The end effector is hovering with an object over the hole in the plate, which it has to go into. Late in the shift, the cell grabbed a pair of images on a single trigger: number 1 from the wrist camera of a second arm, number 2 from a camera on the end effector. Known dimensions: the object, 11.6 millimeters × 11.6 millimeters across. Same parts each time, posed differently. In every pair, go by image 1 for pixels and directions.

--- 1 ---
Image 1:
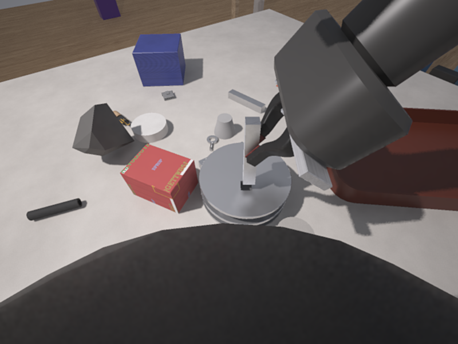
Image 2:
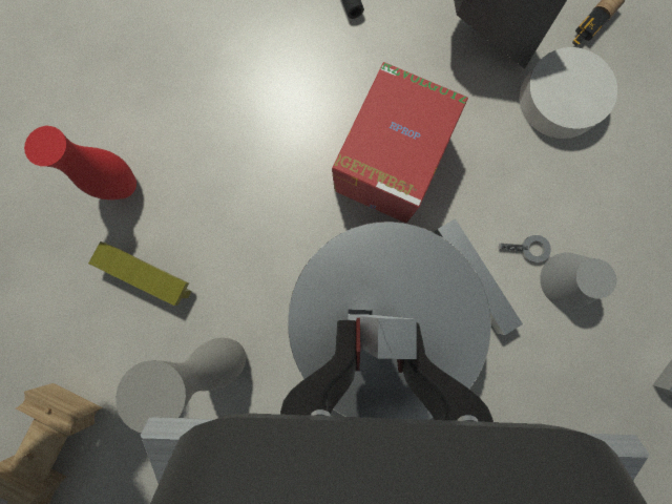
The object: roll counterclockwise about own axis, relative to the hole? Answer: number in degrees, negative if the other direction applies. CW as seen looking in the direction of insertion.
0
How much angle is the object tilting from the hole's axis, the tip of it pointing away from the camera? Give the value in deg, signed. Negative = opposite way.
-7
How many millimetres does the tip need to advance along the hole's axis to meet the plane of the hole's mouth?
10 mm

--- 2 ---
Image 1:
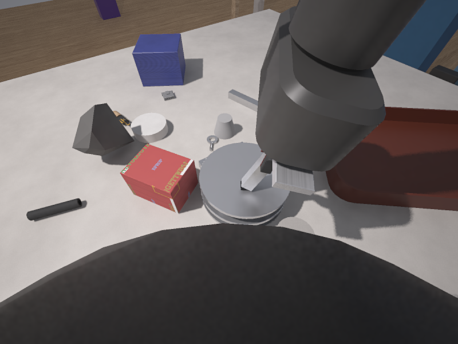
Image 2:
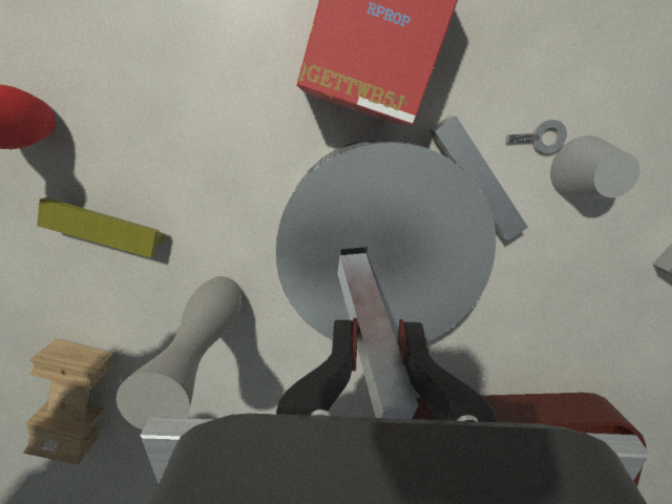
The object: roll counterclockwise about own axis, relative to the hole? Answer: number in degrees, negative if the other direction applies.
-7
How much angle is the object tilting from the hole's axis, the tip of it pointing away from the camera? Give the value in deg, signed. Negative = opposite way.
-13
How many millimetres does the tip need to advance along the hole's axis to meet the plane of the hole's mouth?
4 mm
